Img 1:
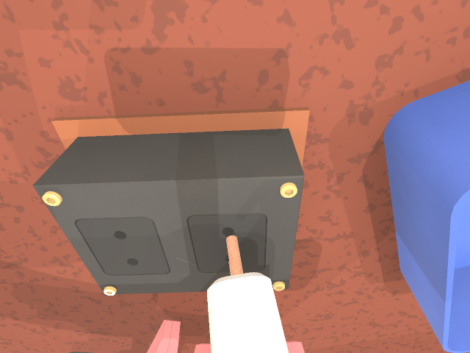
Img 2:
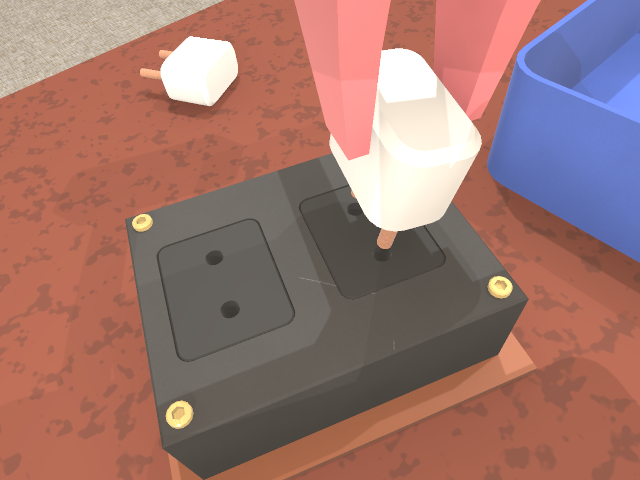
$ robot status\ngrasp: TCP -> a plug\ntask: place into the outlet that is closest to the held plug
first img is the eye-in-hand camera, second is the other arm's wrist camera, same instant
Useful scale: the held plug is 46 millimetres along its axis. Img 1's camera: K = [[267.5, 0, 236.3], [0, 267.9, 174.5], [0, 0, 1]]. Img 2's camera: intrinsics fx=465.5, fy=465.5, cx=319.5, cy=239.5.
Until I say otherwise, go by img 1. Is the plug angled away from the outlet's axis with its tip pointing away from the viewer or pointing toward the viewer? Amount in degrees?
toward, 7 deg

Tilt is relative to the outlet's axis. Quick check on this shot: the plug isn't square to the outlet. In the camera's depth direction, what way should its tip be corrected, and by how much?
Away from the camera, 7°

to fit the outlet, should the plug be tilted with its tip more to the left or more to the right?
right

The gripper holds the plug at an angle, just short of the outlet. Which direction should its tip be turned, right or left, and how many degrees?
Right, 8 degrees

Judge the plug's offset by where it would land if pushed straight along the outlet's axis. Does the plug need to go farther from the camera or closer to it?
Farther from the camera, by 2 mm.

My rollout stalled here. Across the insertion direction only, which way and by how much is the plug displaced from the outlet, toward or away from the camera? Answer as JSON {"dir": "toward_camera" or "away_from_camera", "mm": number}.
{"dir": "toward_camera", "mm": 2}
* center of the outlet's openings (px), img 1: (229,246)
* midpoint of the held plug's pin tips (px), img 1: (232,249)
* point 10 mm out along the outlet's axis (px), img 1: (228,266)
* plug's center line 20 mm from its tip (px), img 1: (239,297)
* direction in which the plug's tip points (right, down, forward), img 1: [-0.15, -0.70, 0.70]
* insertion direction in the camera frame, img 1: [-0.01, -0.61, 0.79]
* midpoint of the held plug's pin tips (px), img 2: (370,218)
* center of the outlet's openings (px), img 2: (368,230)
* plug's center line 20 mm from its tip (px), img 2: (385,173)
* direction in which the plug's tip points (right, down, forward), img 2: [-0.11, 0.55, 0.83]
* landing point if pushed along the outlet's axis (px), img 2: (370,224)
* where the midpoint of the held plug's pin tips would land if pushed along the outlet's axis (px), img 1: (232,243)

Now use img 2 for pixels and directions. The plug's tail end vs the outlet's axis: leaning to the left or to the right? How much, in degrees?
right, 11 deg
